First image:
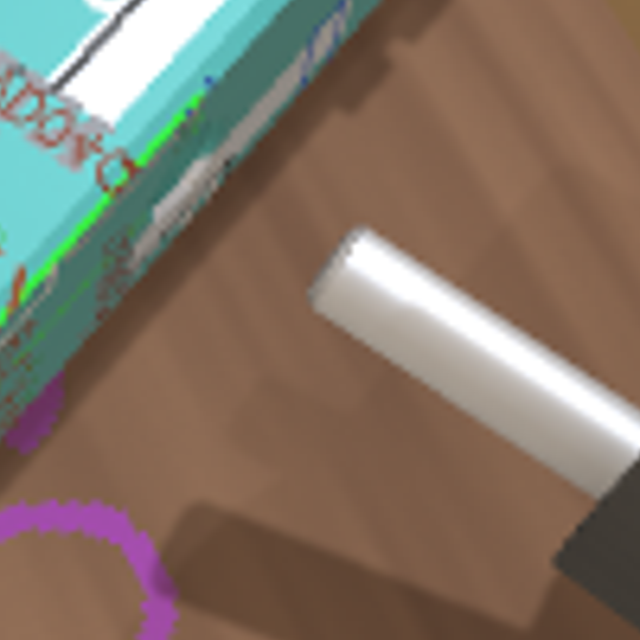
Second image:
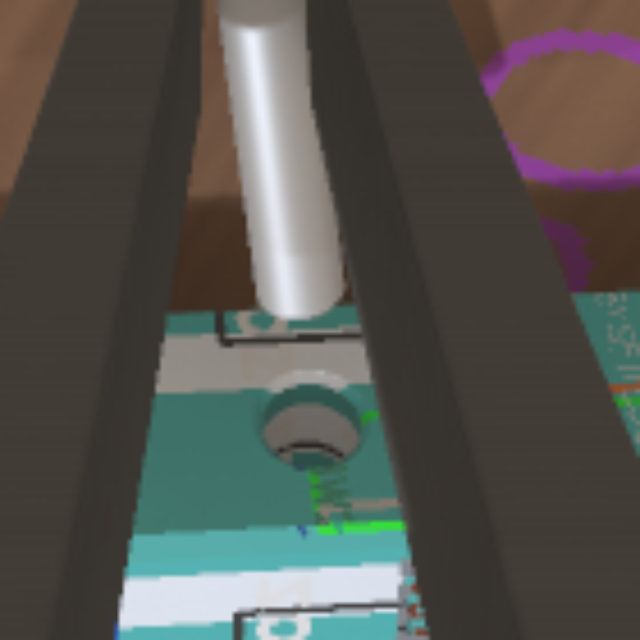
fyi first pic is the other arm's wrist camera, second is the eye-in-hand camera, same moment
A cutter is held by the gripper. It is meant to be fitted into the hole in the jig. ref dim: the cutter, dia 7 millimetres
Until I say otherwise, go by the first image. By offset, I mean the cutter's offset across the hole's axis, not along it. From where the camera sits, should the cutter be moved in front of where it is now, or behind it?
in front
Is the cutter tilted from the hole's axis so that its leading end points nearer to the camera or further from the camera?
nearer
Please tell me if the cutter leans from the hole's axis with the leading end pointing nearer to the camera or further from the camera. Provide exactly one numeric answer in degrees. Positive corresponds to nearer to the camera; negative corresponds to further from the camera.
14
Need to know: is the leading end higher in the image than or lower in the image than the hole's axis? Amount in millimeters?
0.3 mm higher
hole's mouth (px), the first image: [186, 168]
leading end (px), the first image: [329, 261]
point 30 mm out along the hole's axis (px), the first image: [531, 404]
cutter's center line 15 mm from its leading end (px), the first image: [503, 378]
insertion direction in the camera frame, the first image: [-0.76, -0.56, 0.32]
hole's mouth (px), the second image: [311, 418]
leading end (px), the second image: [301, 297]
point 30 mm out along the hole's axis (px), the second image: [321, 143]
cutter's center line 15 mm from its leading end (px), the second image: [279, 132]
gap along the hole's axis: 12.3 mm
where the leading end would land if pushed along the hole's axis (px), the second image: [298, 405]
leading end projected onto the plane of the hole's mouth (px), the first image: [193, 168]
